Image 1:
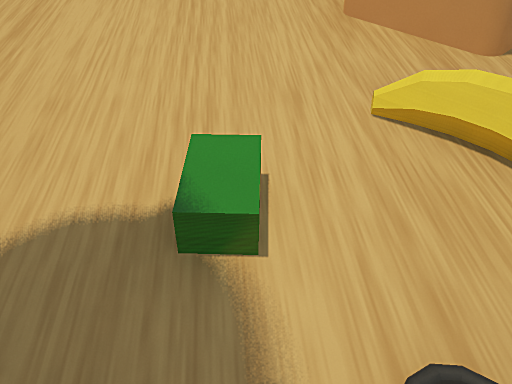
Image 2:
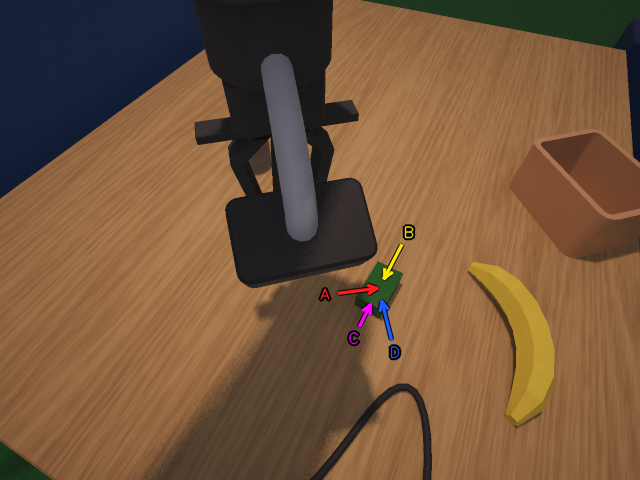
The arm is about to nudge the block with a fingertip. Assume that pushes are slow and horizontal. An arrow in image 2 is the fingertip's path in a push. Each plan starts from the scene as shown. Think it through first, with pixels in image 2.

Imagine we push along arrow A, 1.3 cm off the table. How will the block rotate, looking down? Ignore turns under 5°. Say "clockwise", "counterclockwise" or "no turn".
Center of mass: (378, 289)
Path: (339, 293) to (376, 288)
The line of the push goes through the center of mass.
The fingertip meets that side 40° from head-on, so it slides along it, and the force ends up right of the center of mass.
That turns it counterclockwise.
Answer: counterclockwise

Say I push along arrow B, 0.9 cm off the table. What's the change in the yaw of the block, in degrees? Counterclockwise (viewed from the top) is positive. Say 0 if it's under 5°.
Center of mass: (378, 289)
Path: (401, 245) to (384, 278)
The line of the push goes through the center of mass.
That leaves almost no lever to turn it.
Answer: 0
